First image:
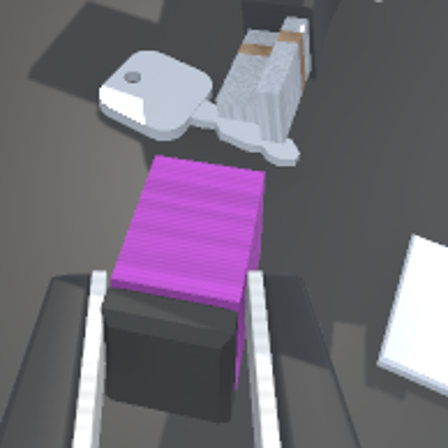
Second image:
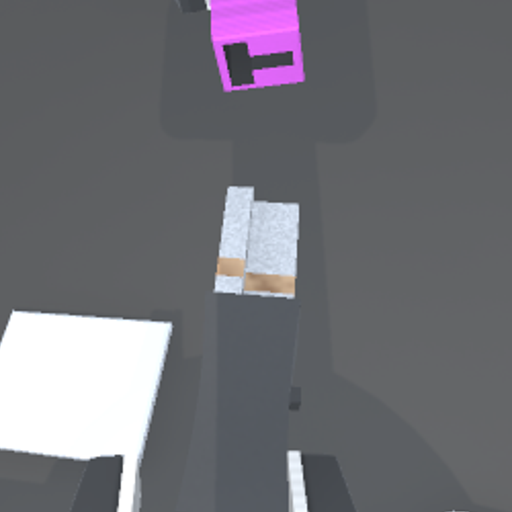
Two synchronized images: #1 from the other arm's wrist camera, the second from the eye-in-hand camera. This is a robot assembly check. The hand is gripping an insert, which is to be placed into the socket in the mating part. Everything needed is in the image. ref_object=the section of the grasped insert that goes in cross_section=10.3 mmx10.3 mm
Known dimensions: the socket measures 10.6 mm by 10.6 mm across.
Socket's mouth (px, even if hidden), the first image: [209, 202]
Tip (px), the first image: [248, 114]
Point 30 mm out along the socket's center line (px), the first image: [246, 63]
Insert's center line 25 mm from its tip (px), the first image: [289, 16]
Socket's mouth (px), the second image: [260, 62]
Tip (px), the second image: [264, 207]
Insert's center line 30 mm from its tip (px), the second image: [245, 409]
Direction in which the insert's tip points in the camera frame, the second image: [0.12, -0.78, 0.62]
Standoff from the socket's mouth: 23.8 mm
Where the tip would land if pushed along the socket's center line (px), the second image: [254, 82]
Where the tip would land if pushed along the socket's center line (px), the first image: [220, 233]
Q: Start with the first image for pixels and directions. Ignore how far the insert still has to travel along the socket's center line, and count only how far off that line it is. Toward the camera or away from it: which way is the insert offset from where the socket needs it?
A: Away
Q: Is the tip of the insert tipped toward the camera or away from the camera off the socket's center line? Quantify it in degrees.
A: Away, 7°
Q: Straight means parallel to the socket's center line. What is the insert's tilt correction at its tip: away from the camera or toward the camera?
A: The tip needs 7° toward the camera.
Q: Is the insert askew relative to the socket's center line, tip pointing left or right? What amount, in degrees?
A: Left, 7°
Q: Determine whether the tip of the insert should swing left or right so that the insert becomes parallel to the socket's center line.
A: Right
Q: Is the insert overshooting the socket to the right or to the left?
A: right
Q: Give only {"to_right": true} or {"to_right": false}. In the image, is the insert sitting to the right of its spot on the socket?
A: {"to_right": true}
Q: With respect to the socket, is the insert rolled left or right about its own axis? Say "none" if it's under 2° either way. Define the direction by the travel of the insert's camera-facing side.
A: Left
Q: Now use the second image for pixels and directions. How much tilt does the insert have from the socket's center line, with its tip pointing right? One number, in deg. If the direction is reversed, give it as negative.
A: 8
